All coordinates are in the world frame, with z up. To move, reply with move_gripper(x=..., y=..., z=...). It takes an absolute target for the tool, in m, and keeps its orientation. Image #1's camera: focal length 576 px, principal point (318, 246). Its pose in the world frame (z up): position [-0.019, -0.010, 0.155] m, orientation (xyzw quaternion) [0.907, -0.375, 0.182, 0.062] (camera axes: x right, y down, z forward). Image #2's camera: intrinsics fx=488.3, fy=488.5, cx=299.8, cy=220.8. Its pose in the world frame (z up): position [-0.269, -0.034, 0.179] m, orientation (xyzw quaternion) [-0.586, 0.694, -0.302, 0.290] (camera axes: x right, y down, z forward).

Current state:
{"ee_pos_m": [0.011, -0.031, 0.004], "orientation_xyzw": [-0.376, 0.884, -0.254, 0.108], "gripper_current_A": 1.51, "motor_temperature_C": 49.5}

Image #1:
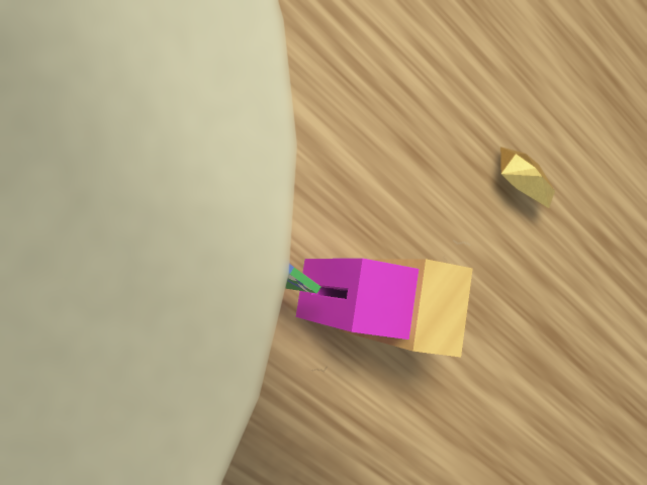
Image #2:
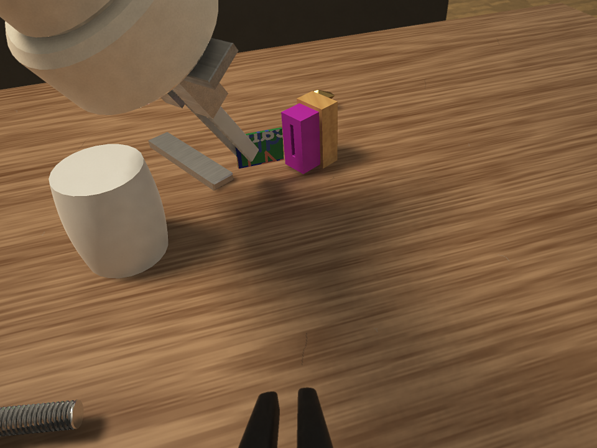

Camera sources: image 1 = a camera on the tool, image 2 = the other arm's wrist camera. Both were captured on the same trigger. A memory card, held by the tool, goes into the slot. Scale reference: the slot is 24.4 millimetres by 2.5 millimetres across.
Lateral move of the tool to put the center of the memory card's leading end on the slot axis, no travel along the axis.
move_gripper(x=0.011, y=-0.031, z=0.002)

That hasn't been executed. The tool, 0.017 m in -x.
move_gripper(x=-0.006, y=-0.031, z=0.004)
